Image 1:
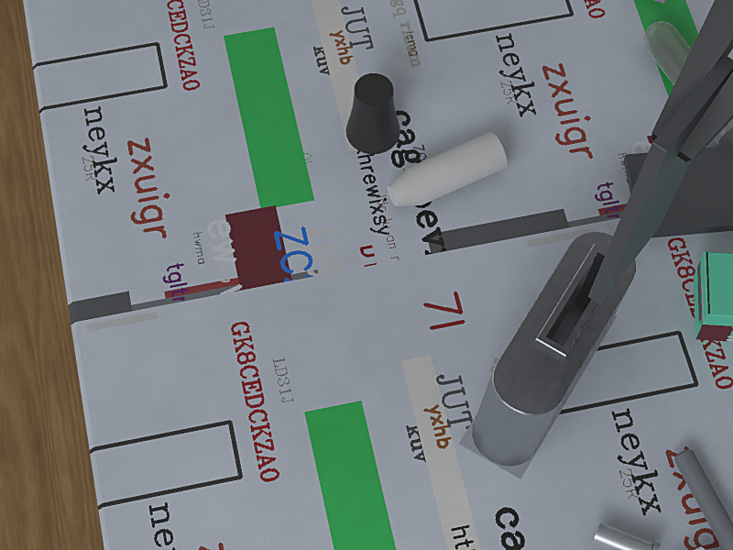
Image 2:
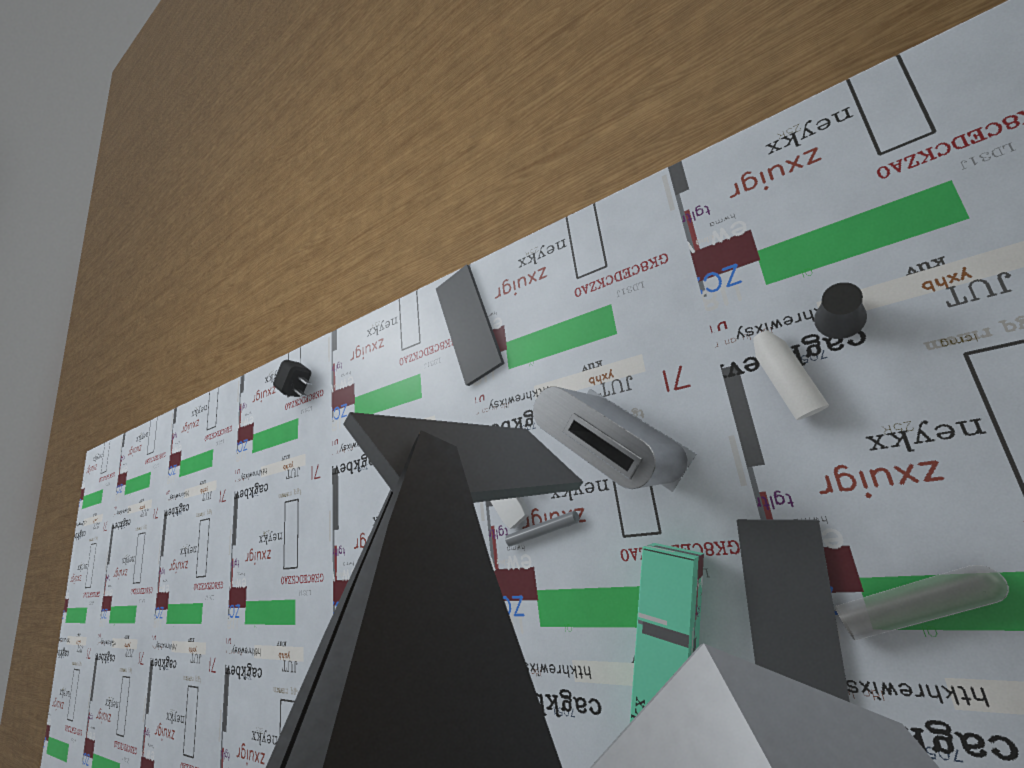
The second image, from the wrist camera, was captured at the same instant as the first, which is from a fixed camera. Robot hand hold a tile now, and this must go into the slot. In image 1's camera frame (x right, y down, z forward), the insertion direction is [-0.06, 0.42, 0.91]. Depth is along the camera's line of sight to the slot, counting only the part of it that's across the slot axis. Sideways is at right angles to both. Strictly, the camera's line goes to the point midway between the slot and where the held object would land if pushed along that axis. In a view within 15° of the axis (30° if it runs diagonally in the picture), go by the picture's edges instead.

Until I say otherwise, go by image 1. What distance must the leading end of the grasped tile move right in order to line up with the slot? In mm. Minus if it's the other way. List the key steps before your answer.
Tip at (624, 261), slot at (580, 298)
Gap along the axis ≈ 38.7 mm
Pushed straight in, it lands at (600, 310)
Its miss has a component of 22.9 px right
Scale that way ≈ 3.01 px/mm
Offset = 22.9 / 3.01 = 7.6 mm
Answer: -7.6
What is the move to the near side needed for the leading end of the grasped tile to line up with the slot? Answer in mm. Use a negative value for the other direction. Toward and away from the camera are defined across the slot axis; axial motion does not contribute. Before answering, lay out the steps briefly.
Image 1: tip at (624, 261), slot at (580, 298)
Image 2: tip at (551, 458), slot at (599, 444)
Let g be the gap along the axis, d the offset away from image 1's camera, and s the offset to the right in image 1
s ≈ 7.6 mm
In image 1 it looks 16.4 mm out along the axis: 0.45 g + 0.89 d - 0.01 s = 16.4
In image 2 it looks 20.1 mm out along the axis: 0.42 g - 0.82 d + 0.39 s = 20.1
Solving: g = 38.7 mm, d = -1.1 mm
Answer: -1.1
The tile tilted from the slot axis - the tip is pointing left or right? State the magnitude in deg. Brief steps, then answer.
Tip at (624, 261)
50 mm back along its center line: (659, 182)
If it were straight, that would be at (661, 185)
The difference has a component of 3.1 px left
At about 3.54 px/mm, that's 3.1 / 3.54 = 0.9 mm
Its rear end leans asin(0.9 / 50) = 1° that way, so its tip points right
Answer: Right, 1°
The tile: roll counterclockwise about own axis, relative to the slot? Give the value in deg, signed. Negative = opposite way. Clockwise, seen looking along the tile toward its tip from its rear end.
-6
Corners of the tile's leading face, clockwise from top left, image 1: (648, 218), (660, 225), (599, 304), (587, 296)
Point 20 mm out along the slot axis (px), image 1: (592, 273)
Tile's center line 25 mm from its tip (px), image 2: (519, 458)
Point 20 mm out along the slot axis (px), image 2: (580, 443)
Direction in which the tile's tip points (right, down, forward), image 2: [0.57, 0.13, 0.81]
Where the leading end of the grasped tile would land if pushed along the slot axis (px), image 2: (591, 457)
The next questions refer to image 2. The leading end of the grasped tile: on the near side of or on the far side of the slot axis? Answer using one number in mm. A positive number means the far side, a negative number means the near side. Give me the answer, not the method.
4.4
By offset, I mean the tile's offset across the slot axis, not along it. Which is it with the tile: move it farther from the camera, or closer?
Move it closer to the camera, 4.4 mm.
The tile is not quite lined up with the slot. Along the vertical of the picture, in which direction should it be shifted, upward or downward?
Upward
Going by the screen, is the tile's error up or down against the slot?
The error is down on the screen.
